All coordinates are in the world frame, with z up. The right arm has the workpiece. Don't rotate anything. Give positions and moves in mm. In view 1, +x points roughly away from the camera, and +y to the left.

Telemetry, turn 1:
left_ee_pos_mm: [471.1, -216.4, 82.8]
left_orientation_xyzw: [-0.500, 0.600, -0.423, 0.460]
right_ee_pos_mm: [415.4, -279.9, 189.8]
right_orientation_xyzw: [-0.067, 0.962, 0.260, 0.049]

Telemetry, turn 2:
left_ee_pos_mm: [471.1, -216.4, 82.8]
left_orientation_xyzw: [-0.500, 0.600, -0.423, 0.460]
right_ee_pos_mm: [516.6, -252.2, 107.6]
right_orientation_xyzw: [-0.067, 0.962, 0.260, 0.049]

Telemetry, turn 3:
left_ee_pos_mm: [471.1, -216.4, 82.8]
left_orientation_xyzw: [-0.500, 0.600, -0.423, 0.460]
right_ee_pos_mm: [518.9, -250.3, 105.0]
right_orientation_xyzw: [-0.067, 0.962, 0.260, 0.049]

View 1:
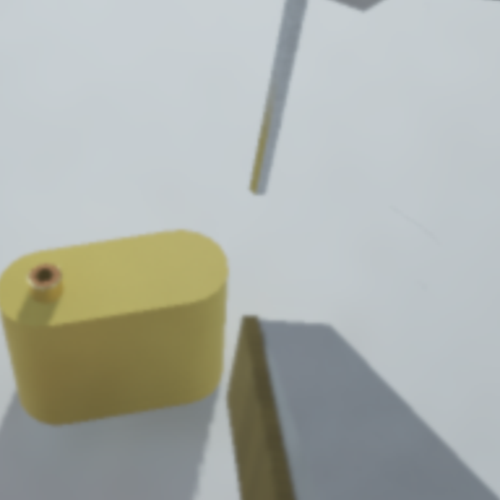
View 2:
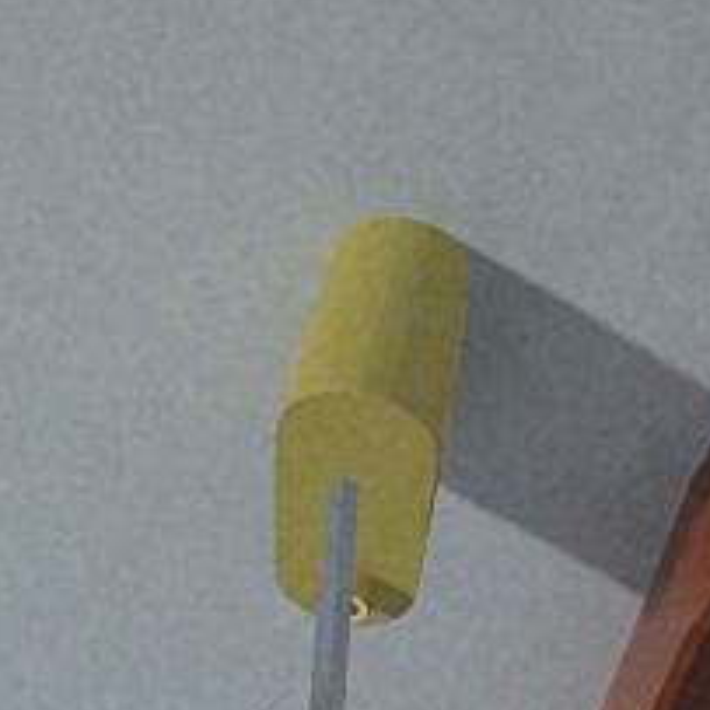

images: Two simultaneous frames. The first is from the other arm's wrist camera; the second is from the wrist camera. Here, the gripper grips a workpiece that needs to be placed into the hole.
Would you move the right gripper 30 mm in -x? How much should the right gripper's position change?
[-30.0, 0.0, 0.0]
